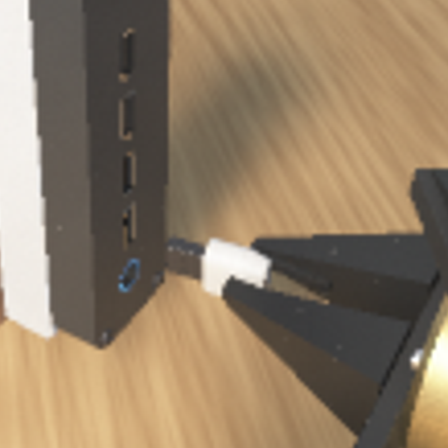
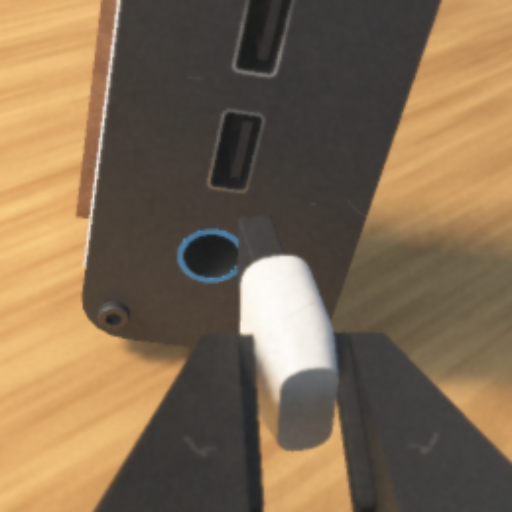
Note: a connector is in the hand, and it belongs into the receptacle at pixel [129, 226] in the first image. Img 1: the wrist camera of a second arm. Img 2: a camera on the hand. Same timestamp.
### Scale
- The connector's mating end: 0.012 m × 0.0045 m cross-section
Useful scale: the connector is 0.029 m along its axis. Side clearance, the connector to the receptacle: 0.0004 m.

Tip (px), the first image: (169, 253)
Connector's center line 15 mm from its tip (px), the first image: (218, 267)
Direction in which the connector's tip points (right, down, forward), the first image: [-0.90, -0.21, 0.38]
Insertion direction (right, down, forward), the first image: [-0.81, -0.29, 0.51]
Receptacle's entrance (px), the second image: (235, 152)
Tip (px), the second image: (253, 249)
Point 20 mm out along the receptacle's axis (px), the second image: (239, 238)
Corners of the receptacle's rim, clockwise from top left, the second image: (225, 111), (263, 116), (244, 191), (209, 186)
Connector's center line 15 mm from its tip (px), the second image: (278, 324)
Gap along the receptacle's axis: 11.4 mm
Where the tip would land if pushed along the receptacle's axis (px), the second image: (250, 200)
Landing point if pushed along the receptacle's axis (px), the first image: (136, 239)
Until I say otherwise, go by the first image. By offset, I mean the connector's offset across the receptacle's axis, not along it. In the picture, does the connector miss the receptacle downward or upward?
It misses downward in the picture.
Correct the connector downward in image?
No
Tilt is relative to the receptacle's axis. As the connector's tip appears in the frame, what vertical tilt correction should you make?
Tip tilted up
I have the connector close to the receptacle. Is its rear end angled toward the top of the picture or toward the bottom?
Top
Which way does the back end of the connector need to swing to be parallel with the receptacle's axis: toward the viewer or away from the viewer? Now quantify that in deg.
7° toward
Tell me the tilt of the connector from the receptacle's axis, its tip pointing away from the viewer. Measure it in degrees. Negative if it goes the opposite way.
-7
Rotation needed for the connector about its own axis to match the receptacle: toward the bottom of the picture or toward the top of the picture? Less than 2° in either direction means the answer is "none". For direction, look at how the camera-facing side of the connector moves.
Up
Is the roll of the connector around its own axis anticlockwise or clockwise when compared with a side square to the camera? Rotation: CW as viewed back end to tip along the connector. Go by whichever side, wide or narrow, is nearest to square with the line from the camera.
Clockwise
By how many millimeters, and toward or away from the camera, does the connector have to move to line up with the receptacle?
8.3 mm toward the camera.
